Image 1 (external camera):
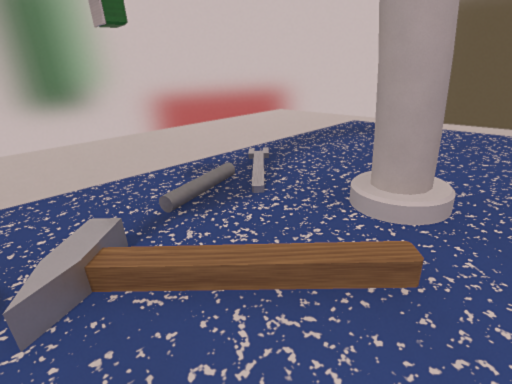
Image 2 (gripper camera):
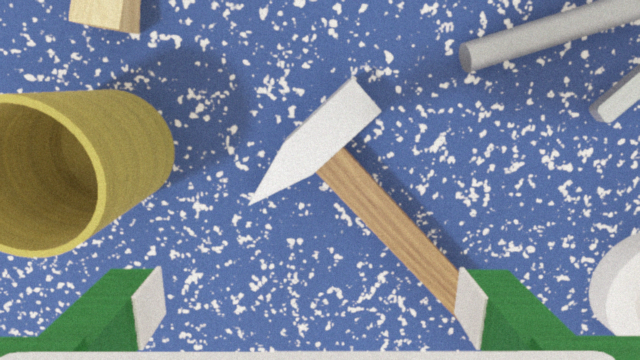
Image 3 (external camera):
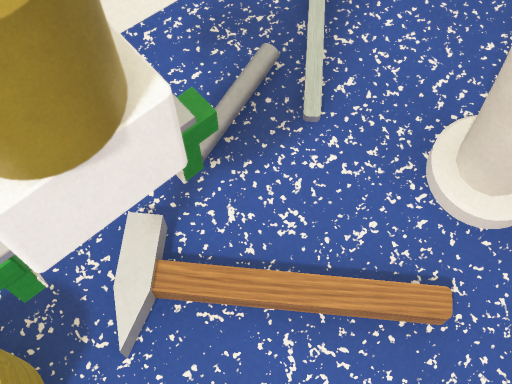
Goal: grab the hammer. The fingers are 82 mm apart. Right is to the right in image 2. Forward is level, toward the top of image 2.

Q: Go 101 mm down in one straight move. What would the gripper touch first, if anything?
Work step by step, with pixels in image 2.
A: Path of the gripper's tip: (311, 290) to (312, 189)
Height above the table: 153 mm to 53 mm
Nothing is in the way.
Answer: Nothing
